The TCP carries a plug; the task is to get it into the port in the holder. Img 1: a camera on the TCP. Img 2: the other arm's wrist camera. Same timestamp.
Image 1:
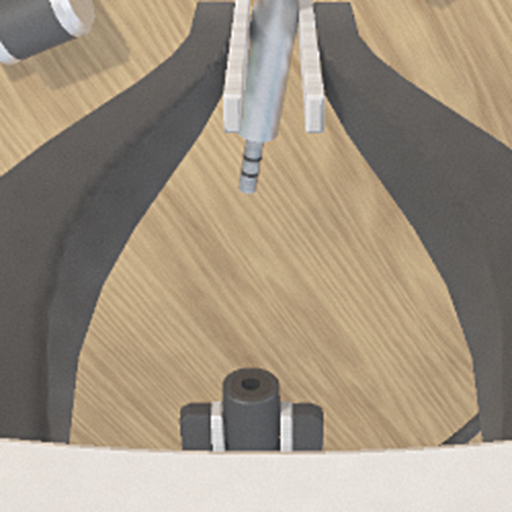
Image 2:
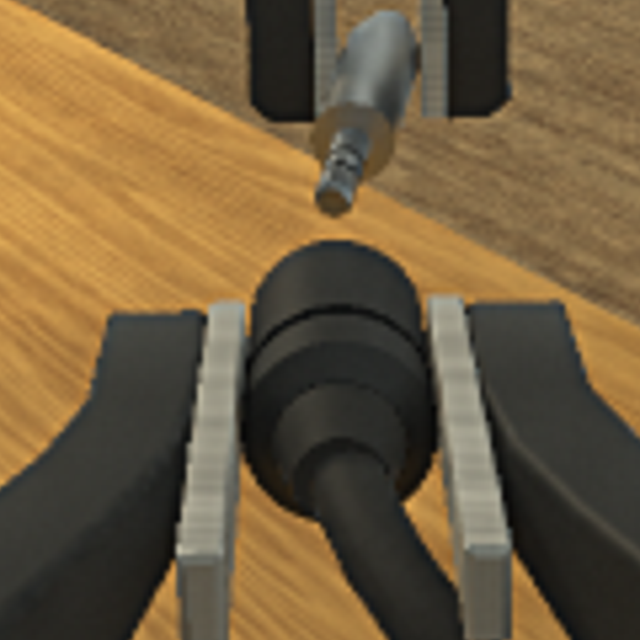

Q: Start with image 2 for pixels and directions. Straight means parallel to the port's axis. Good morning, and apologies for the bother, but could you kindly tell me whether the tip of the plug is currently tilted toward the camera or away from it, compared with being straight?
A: Away
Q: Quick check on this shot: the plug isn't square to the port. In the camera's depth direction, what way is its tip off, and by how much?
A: Away from the camera, 8.2°
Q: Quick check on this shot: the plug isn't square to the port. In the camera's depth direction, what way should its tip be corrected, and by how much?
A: Toward the camera, 8.2°
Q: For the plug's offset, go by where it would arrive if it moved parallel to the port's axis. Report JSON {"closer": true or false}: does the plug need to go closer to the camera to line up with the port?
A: {"closer": true}
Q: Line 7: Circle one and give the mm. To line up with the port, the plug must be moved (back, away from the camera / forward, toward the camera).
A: Forward, toward the camera, 3.8 mm
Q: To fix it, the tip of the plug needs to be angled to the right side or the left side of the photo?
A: It needs to be angled to the right side.
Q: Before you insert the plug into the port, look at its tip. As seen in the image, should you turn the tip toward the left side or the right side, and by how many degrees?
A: The right side, 8.2 degrees
